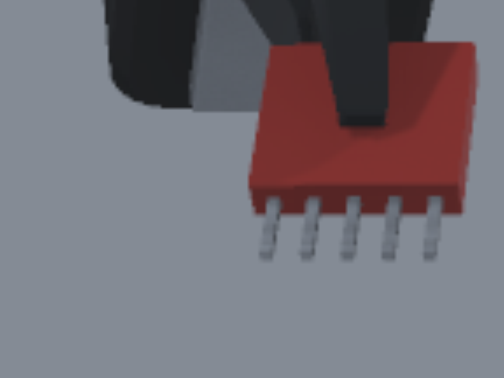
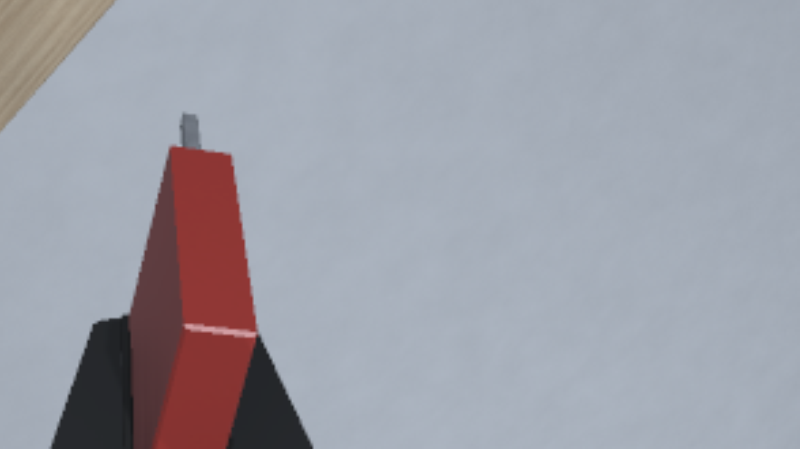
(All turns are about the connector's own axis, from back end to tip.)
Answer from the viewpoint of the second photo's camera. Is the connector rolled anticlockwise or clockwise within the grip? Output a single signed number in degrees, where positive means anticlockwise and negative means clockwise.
-14
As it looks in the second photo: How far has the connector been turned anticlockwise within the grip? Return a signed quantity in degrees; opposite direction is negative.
-14
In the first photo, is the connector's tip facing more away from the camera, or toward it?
Toward
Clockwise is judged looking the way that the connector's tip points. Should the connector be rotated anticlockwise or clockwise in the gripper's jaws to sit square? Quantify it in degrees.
Anticlockwise, 14°
